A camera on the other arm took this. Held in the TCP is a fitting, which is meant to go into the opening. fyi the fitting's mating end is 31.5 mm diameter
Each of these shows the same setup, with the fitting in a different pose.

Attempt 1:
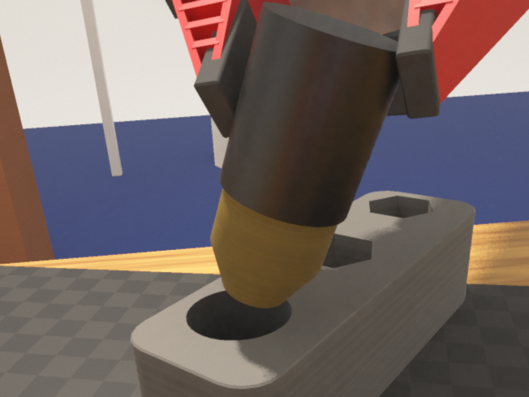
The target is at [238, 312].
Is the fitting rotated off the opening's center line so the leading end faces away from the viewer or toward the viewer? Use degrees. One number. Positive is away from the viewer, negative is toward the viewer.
7
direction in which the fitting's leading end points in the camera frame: [-0.26, 0.81, 0.52]

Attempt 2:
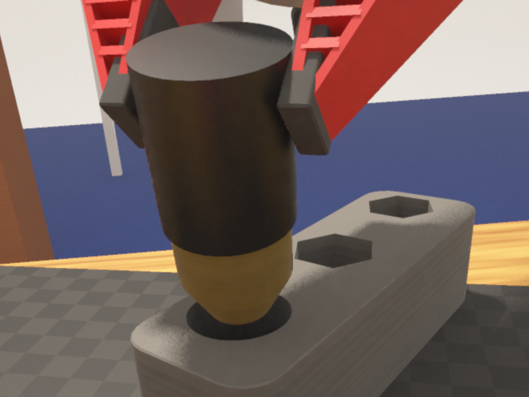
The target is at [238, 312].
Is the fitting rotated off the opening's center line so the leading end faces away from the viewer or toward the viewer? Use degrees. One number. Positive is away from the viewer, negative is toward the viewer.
14
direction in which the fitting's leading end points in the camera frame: [0.06, 0.75, 0.66]

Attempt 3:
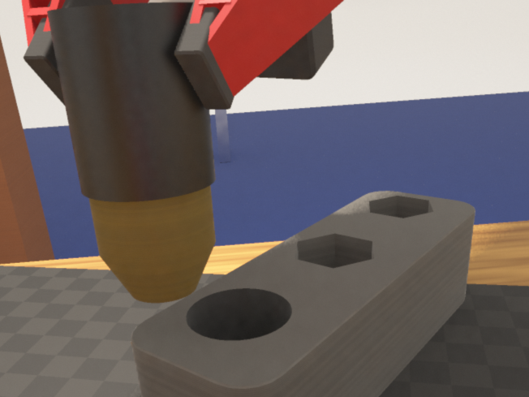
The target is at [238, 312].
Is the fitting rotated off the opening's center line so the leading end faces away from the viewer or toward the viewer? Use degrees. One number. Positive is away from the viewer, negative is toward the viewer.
-2
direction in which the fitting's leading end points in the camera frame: [0.06, 0.91, 0.42]

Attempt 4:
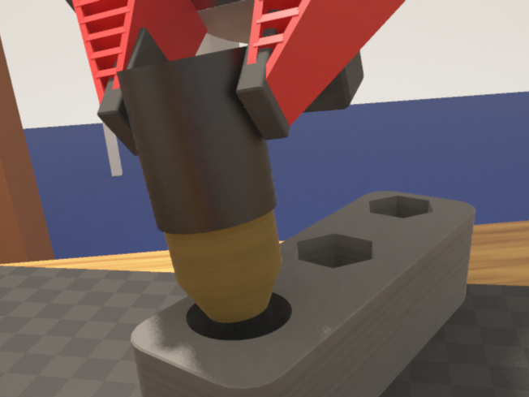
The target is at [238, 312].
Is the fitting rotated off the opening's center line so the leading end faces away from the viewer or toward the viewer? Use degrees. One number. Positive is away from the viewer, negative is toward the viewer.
-4
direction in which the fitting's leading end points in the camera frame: [0.18, 0.90, 0.39]

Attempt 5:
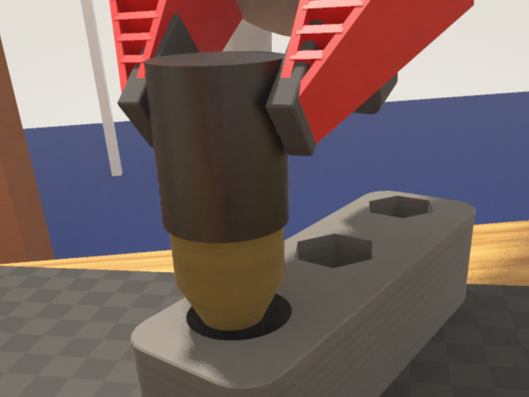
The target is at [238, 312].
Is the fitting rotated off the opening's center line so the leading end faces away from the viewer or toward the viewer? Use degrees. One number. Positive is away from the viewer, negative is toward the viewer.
1
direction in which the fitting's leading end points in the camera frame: [0.03, 0.89, 0.46]

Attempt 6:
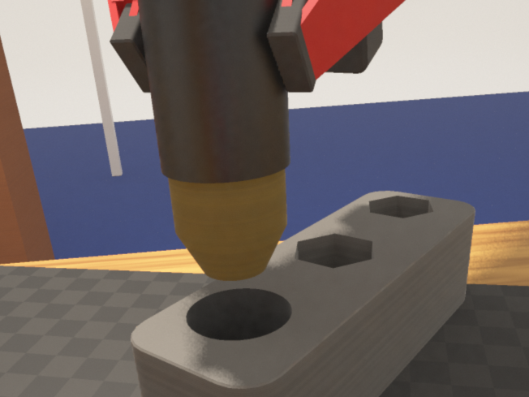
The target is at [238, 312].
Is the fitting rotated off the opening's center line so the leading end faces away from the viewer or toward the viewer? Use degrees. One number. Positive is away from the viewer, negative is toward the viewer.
0
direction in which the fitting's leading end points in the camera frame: [0.06, 0.89, 0.46]

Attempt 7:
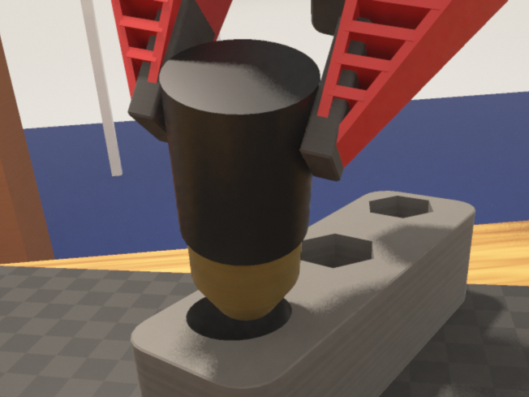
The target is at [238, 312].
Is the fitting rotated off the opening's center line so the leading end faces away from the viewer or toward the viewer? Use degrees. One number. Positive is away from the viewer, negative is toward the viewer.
20
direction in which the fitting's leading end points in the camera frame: [0.00, 0.68, 0.73]

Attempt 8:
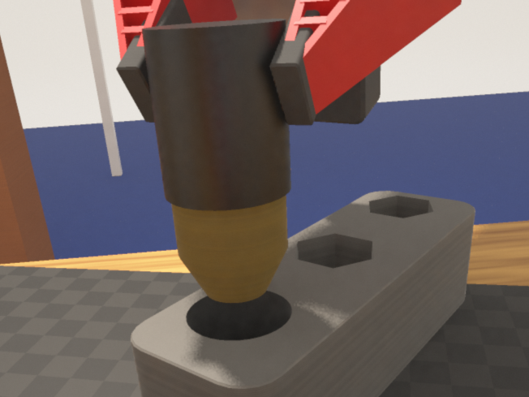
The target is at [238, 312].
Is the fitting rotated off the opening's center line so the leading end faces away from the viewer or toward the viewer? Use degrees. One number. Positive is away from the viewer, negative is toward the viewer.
0
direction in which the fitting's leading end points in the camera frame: [0.06, 0.89, 0.46]
